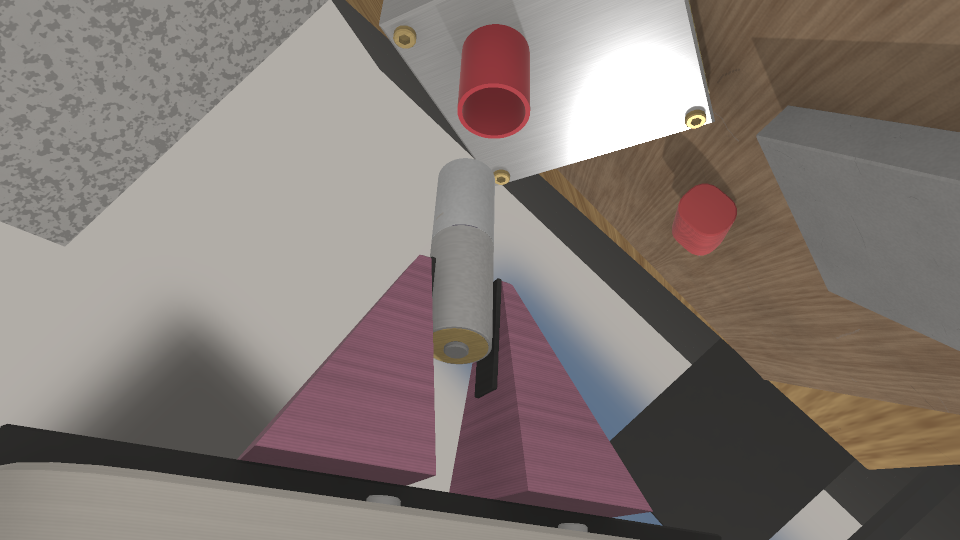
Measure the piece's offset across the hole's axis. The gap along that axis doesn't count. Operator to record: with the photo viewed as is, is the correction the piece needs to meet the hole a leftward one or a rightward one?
Rightward
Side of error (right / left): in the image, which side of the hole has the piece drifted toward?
Left
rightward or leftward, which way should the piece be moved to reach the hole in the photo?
rightward
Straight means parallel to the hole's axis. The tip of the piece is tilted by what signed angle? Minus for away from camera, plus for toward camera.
-8°
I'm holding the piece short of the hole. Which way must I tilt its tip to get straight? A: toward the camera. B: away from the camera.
A
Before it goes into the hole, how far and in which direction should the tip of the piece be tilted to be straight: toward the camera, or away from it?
8° toward the camera
